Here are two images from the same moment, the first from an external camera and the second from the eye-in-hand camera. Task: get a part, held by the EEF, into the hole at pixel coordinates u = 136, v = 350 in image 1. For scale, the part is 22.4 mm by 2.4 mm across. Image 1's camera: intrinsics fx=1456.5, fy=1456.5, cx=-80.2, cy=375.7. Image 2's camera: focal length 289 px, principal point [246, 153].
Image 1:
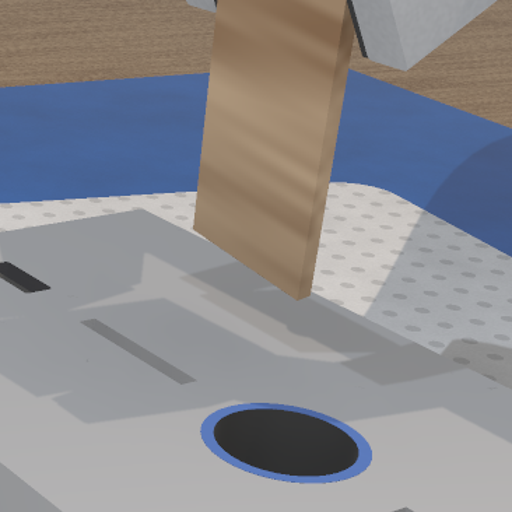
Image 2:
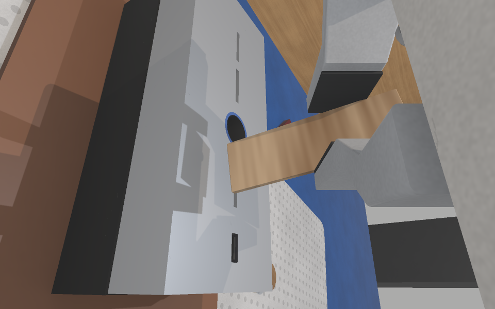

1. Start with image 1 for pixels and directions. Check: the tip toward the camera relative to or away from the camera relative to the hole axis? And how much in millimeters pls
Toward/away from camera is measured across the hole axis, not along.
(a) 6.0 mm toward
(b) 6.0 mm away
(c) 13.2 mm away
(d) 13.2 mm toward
c
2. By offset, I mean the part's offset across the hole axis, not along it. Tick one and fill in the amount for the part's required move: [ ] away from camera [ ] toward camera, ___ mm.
Toward camera, 13.2 mm
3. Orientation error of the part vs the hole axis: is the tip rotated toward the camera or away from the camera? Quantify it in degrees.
away, 12°
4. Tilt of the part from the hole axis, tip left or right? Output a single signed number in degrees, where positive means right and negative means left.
1
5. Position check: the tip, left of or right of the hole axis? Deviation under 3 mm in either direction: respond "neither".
right
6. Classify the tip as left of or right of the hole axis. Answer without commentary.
right
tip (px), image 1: [249, 262]
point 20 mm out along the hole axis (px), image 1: [152, 214]
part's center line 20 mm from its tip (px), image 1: [266, 136]
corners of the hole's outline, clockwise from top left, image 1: [79, 321], [94, 318], [197, 380], [181, 384]
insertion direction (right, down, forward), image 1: [-0.05, 0.90, 0.43]
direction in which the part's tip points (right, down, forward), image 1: [0.02, 0.80, 0.60]
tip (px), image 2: [230, 168]
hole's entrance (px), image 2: [235, 184]
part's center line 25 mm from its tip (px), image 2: [286, 151]
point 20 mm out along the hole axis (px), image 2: [272, 176]
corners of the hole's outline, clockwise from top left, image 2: [234, 161], [237, 163], [237, 207], [233, 206]
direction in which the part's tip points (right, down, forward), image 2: [-0.91, 0.28, 0.30]
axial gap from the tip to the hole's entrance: 10.0 mm
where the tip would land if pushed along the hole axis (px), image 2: [211, 172]
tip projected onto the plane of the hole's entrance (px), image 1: [239, 326]
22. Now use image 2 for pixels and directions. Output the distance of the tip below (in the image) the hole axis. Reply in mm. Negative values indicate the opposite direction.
-7.7
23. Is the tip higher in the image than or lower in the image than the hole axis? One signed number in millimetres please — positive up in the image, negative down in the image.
7.7
